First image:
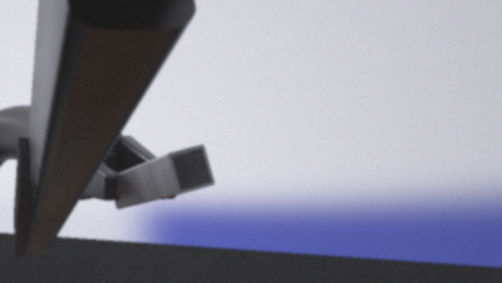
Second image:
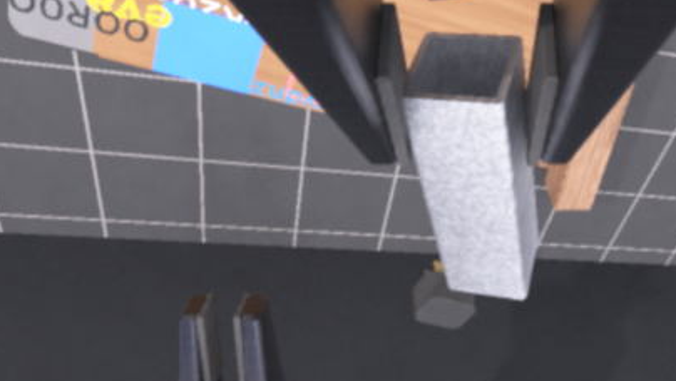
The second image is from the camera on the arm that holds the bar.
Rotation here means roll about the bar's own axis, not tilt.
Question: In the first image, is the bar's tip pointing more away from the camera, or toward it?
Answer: Toward
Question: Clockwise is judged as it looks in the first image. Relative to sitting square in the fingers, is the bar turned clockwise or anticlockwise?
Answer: Anticlockwise
